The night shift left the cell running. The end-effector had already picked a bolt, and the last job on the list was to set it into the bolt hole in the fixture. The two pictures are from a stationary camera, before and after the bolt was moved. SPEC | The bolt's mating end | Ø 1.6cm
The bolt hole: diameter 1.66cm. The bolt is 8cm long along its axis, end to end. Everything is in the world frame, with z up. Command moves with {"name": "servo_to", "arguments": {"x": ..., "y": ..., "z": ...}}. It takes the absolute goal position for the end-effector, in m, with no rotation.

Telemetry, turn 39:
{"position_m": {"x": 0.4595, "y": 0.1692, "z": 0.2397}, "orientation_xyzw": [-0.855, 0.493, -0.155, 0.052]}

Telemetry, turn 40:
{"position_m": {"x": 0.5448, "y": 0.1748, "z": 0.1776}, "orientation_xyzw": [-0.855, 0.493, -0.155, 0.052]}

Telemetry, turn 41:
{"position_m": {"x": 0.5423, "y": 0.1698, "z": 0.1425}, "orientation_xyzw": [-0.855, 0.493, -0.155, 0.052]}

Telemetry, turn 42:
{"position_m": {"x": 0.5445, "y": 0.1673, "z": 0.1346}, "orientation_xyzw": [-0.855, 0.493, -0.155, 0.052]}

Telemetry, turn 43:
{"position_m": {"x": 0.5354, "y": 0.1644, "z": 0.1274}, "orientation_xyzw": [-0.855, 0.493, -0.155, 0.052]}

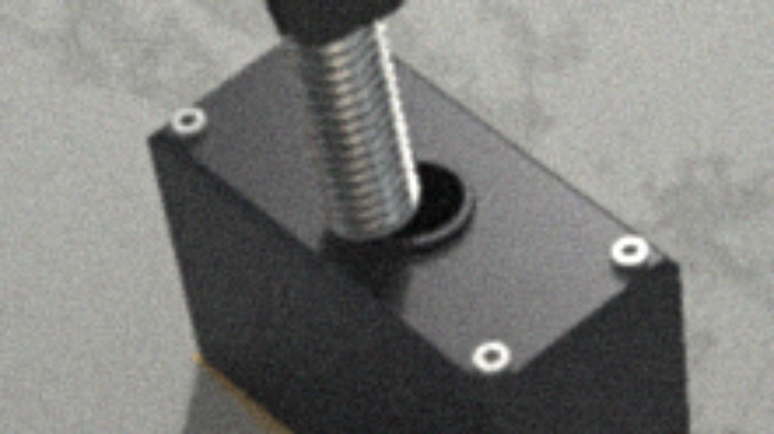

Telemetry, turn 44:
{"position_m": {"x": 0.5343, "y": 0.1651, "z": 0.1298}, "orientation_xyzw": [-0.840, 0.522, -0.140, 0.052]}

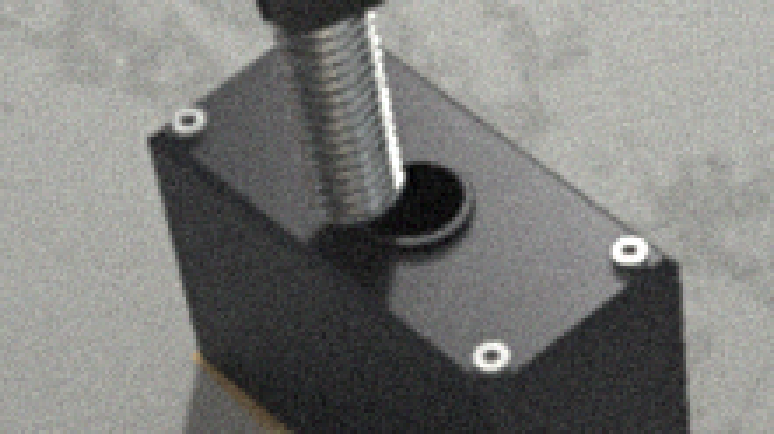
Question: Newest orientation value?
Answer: [-0.840, 0.522, -0.140, 0.052]
